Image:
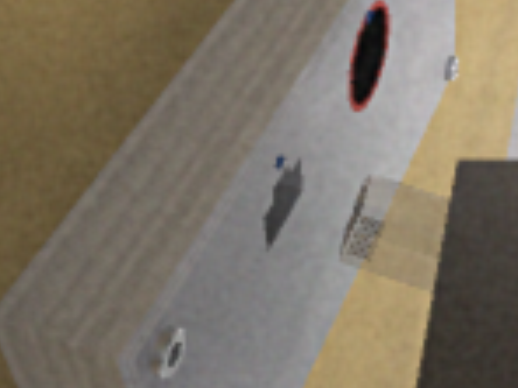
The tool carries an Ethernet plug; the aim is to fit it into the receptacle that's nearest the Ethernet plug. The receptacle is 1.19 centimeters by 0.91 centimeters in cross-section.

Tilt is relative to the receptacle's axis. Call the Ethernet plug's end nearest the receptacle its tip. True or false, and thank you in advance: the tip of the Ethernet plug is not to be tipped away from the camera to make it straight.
False
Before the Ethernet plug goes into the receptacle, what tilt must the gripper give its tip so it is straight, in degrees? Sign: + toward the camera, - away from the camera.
-9°
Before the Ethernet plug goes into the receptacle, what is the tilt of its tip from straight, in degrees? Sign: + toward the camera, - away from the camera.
+9°
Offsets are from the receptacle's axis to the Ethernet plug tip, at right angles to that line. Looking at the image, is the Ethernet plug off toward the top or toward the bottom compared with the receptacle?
It's off toward the top of the image.
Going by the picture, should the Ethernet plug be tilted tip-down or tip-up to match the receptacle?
tip-down
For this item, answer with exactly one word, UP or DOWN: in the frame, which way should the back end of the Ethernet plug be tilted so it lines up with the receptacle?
UP
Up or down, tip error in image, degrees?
Up 4°
